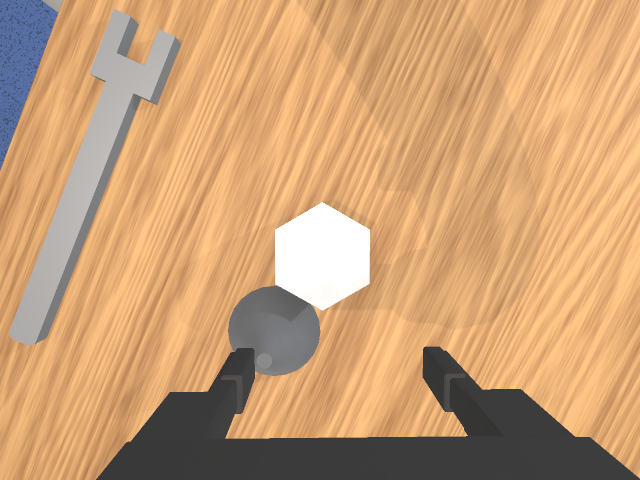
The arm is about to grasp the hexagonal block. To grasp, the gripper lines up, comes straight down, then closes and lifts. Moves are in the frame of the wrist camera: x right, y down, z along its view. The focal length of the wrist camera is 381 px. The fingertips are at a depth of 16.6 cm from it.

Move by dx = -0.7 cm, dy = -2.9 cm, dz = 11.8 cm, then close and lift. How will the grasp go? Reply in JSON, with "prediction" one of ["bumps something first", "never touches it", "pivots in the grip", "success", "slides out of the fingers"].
{"prediction": "success"}

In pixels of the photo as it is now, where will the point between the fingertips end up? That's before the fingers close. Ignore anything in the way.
(321, 272)

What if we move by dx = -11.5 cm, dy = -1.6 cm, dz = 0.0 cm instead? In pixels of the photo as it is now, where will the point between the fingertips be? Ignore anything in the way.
(73, 325)

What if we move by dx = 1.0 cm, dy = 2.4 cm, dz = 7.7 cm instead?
(348, 361)

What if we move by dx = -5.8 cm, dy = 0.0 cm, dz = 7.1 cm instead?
(240, 326)

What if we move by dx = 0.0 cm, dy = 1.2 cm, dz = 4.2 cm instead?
(335, 360)

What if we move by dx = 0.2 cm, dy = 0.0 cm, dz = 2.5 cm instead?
(341, 347)

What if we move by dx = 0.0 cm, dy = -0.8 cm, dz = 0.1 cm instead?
(338, 343)

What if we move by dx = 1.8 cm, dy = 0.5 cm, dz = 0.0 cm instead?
(381, 373)

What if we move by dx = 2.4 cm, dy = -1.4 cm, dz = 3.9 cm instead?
(379, 313)
